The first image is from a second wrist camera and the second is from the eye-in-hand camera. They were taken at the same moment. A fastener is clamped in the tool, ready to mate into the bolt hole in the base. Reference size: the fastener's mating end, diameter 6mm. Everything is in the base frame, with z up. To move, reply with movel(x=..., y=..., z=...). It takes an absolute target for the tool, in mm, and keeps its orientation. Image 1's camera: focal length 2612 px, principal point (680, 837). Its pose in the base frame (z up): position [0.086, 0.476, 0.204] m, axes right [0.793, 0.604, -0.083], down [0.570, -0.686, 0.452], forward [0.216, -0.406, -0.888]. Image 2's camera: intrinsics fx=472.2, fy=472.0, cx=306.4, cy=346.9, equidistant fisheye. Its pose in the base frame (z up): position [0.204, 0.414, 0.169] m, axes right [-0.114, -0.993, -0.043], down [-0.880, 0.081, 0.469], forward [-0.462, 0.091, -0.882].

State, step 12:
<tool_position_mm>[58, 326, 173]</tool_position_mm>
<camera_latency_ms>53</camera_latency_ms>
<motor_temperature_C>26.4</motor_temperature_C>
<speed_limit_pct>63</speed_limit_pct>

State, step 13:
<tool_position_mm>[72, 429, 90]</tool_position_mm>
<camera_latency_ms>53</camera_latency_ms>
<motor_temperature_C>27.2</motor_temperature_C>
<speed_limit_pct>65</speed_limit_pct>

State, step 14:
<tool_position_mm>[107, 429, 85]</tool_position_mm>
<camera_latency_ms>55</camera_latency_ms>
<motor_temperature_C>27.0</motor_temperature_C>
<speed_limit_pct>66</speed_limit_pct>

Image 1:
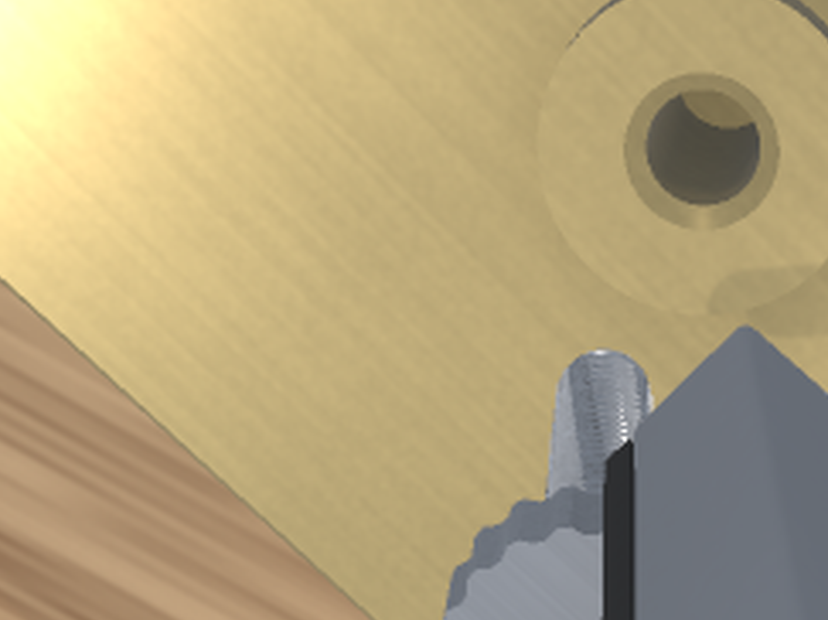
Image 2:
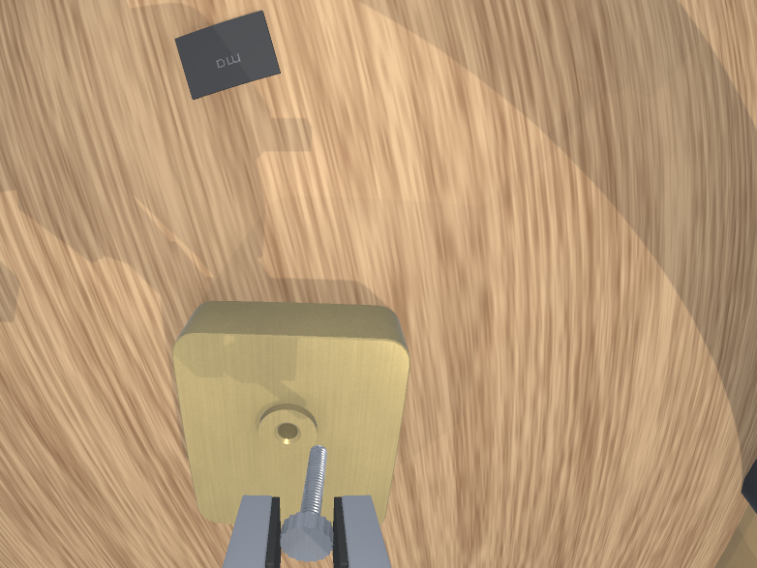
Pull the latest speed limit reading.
66%
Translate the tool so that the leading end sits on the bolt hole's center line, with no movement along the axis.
movel(x=104, y=441, z=85)
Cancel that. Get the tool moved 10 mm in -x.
movel(x=97, y=429, z=85)
